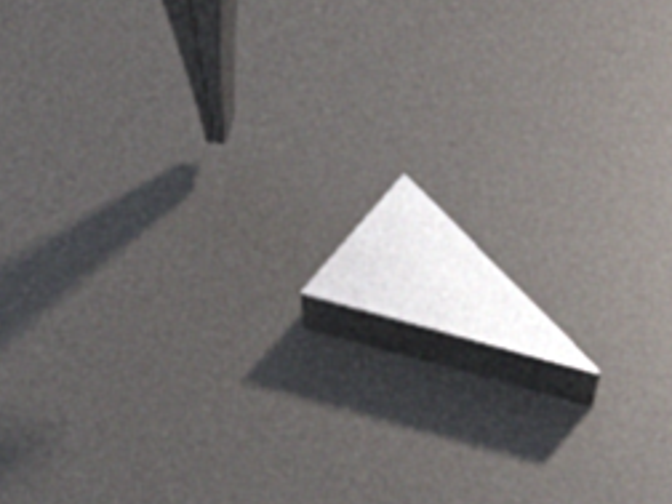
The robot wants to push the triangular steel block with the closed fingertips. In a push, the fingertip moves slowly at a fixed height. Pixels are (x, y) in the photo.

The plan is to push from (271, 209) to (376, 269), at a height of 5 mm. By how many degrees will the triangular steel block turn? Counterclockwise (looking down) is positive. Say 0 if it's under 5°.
0
